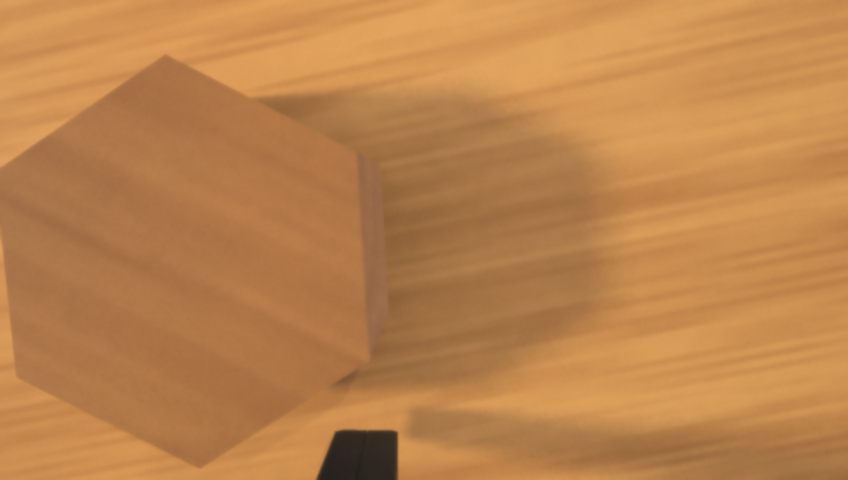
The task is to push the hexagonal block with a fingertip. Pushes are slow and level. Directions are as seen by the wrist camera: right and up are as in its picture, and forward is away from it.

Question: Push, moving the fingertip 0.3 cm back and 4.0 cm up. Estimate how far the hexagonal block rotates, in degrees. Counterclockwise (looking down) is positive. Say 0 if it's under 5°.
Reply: 31
